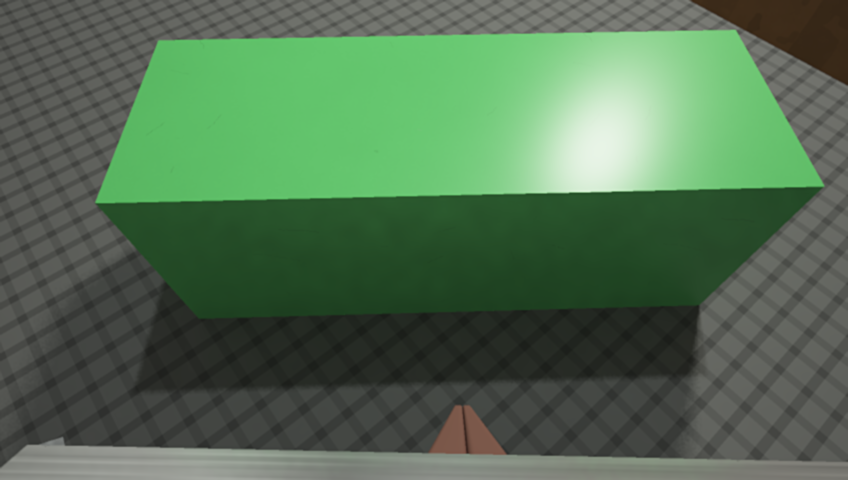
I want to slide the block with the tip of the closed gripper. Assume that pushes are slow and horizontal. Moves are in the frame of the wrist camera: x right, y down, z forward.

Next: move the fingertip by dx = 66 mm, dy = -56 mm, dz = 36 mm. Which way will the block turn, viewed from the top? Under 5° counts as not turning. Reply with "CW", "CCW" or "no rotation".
CCW
